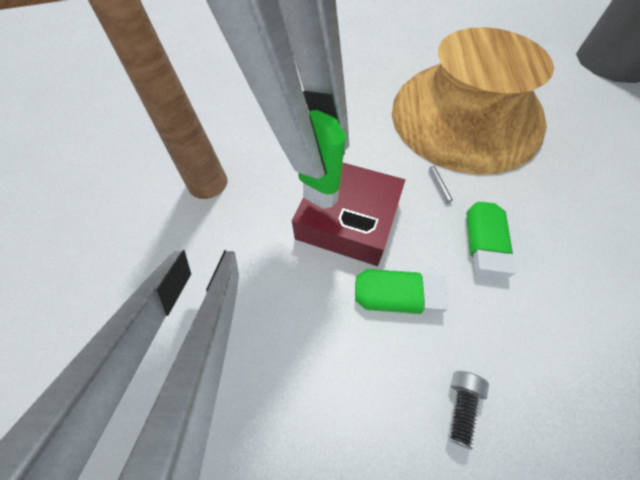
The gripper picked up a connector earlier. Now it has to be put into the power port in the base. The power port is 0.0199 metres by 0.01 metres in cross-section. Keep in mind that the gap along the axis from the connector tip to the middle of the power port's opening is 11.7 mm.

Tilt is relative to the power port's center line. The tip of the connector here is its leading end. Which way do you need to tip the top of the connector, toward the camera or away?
toward

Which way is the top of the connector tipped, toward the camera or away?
away

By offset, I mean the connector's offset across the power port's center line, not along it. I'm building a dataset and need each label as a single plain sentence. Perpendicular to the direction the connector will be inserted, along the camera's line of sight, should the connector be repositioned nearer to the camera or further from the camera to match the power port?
It should be repositioned nearer to the camera.

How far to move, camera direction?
5.8 mm toward the camera.

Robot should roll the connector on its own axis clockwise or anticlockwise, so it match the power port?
anticlockwise

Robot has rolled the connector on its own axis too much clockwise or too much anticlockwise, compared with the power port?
clockwise

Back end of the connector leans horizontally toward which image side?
Right

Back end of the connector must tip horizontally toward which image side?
Left
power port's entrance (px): [357, 221]
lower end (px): [318, 198]
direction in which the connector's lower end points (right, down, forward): [-0.04, 0.58, 0.81]
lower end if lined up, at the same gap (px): [359, 209]
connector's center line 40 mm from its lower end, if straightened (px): [316, 141]
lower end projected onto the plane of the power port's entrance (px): [318, 210]
